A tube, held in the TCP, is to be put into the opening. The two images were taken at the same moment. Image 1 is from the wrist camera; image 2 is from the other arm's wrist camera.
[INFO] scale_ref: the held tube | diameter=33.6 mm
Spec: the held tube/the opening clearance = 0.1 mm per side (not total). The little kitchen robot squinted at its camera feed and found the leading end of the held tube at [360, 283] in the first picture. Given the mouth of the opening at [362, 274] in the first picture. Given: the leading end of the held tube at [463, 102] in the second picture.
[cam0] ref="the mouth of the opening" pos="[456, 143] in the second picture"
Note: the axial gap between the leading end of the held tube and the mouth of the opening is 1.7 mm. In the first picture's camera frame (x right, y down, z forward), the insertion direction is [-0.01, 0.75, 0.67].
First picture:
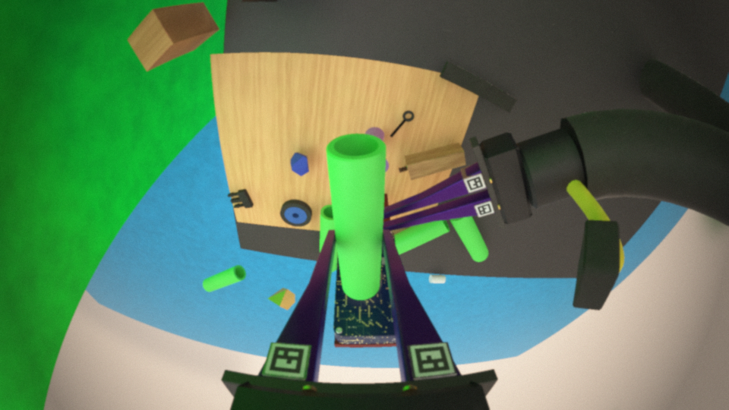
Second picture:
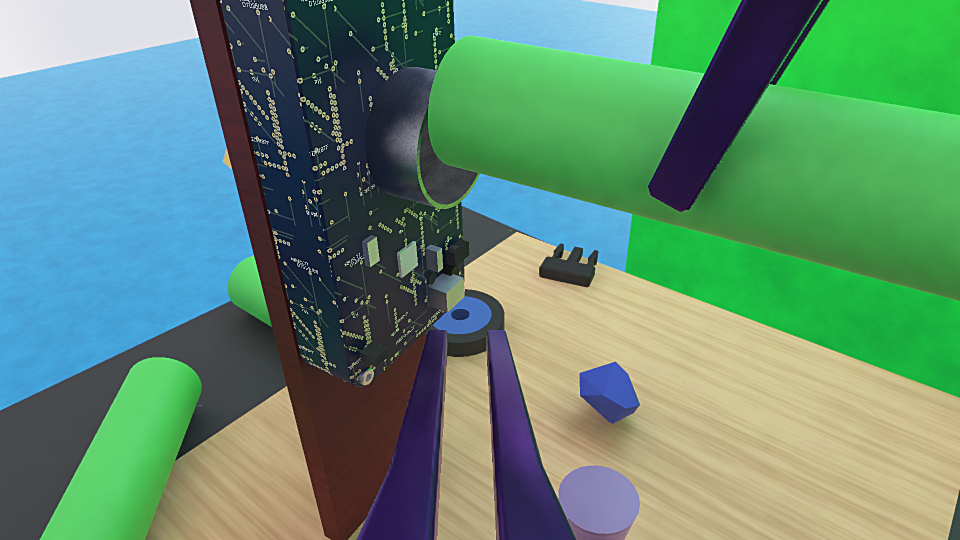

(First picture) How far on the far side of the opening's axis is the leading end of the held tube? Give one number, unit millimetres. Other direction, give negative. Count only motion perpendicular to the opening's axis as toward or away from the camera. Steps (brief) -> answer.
The first picture: leading end at [360, 283], opening at [362, 274]
The second picture: leading end at [463, 102], opening at [456, 143]
Let g be the gap along the axis, d the offset away from the first picture's camera, and s the offset to the right in the first picture
s ≈ -1.8 mm
In the first picture it looks -8.5 mm out along the axis: 0.55 g + 0.84 d + 0.01 s = -8.5
In the second picture it looks -0.3 mm out along the axis: 0.85 g + 0.23 d - 0.47 s = -0.3
Solving: g = 1.7 mm, d = -11.2 mm
Answer: -11.2
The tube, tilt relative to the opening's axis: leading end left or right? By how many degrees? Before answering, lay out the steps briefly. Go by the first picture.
Leading end at [360, 283]
50 mm back along its center line: [359, 247]
If it were straight, that would be at [360, 249]
The difference has a component of 1.2 px left
At about 1.32 px/mm, that's 1.2 / 1.32 = 0.9 mm
Its back end leans asin(0.9 / 50) = 1° that way, so its leading end points right
Answer: 1° right
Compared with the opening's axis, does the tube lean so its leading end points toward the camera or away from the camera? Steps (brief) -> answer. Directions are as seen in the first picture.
Leading end at [360, 283]
50 mm back along its center line: [359, 247]
If it were straight, that would be at [360, 249]
The difference has a component of 1.7 px away from the camera
At about 1.03 px/mm, that's 1.7 / 1.03 = 1.7 mm
Its back end leans asin(1.7 / 50) = 2° that way, so its leading end points toward the camera
Answer: toward
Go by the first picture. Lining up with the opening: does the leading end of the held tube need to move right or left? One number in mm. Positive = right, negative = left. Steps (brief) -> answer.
Leading end at [360, 283], opening at [362, 274]
Gap along the axis ≈ 1.7 mm
Pushed straight in, it lands at [360, 284]
Its miss has a component of 2.0 px left
Scale that way ≈ 1.09 px/mm
Offset = 2.0 / 1.09 = 1.8 mm
Answer: +1.8
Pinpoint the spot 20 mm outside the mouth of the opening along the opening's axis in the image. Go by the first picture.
[362, 262]
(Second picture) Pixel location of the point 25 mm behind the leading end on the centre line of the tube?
[549, 121]
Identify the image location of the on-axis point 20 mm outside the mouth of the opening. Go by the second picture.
[520, 158]
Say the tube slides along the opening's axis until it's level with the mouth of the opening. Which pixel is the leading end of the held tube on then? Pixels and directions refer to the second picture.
[458, 101]
